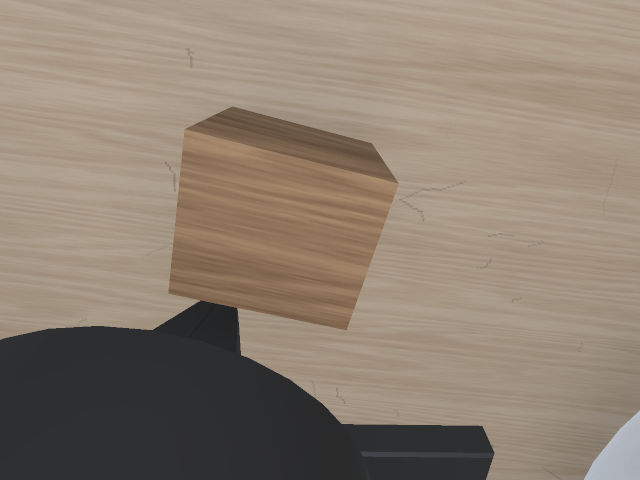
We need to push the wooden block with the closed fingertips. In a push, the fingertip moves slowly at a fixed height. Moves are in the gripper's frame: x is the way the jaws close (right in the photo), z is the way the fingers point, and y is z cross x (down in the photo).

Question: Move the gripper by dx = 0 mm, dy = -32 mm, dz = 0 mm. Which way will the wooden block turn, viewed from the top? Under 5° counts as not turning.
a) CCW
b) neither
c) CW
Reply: c

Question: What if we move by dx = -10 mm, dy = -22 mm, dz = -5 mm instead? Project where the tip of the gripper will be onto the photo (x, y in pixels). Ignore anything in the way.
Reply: (174, 252)

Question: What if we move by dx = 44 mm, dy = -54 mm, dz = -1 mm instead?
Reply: (389, 125)

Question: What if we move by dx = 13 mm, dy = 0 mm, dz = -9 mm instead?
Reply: (264, 330)
